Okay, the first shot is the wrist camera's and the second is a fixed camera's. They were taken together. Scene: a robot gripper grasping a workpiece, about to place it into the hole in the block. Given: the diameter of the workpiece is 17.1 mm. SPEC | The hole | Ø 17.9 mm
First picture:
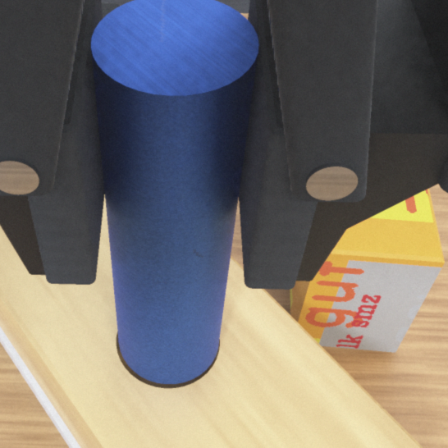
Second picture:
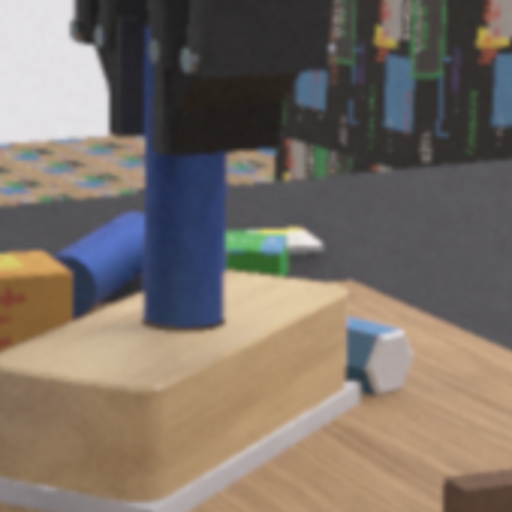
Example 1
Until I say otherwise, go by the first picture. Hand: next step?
It's lined up and straight, so slide it straight in.
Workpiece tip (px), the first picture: (168, 337)
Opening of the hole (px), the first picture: (167, 339)
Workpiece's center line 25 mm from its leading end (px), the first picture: (170, 250)
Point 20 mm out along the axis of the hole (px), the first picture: (168, 273)
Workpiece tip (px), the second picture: (183, 316)
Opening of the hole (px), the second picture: (183, 321)
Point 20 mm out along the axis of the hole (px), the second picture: (184, 228)
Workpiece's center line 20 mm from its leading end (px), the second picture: (184, 223)
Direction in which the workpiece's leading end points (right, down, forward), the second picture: [0.01, 0.96, 0.27]
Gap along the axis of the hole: 1 mm
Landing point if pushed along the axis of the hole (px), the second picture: (183, 321)
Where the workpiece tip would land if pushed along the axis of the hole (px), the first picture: (168, 340)
